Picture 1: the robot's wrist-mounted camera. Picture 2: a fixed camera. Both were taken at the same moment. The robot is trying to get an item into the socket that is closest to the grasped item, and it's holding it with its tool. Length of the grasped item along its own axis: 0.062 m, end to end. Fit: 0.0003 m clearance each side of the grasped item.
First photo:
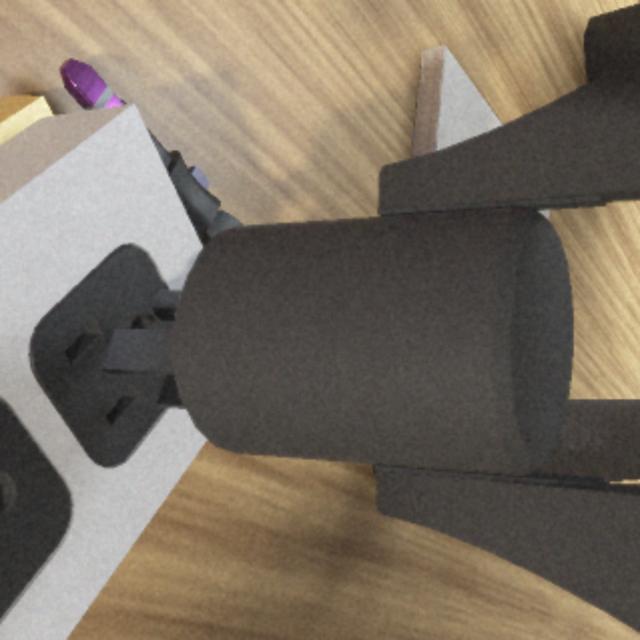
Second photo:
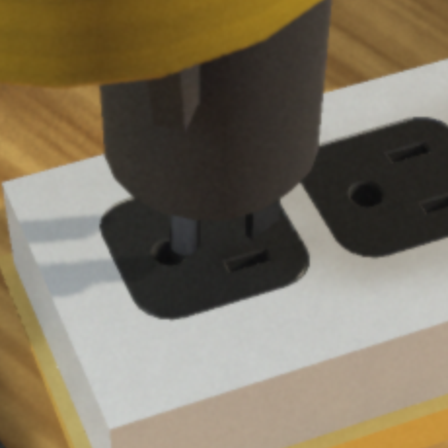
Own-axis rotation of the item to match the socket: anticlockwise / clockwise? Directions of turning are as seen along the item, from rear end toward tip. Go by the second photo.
clockwise
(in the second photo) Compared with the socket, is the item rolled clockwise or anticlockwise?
anticlockwise
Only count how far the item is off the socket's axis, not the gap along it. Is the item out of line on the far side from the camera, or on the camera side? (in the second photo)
On the camera side, 2.8 mm.
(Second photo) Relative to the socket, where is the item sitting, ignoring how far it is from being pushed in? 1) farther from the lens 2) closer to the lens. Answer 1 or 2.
2
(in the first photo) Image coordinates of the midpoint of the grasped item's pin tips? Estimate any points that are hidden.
(148, 339)
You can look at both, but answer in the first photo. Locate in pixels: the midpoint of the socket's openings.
(123, 354)
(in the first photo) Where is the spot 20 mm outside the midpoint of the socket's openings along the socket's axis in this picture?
(227, 355)
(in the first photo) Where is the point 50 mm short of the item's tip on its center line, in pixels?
(456, 341)
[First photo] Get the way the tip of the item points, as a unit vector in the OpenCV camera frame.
[-0.91, -0.01, 0.42]
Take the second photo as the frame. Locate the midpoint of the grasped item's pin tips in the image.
(210, 225)
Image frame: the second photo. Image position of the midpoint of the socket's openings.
(203, 241)
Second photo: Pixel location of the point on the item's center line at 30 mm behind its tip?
(211, 80)
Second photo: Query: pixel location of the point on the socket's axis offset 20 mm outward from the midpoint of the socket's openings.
(204, 152)
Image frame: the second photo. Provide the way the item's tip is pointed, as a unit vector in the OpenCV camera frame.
[0.01, 0.60, 0.80]
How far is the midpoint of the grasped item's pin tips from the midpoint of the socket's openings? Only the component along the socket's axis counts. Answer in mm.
6.8 mm
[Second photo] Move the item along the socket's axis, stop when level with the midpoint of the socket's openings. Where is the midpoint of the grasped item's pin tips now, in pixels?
(210, 254)
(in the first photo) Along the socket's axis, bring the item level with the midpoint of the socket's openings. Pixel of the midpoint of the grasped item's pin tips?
(114, 339)
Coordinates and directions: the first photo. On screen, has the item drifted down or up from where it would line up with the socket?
Up
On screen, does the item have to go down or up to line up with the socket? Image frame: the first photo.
Down
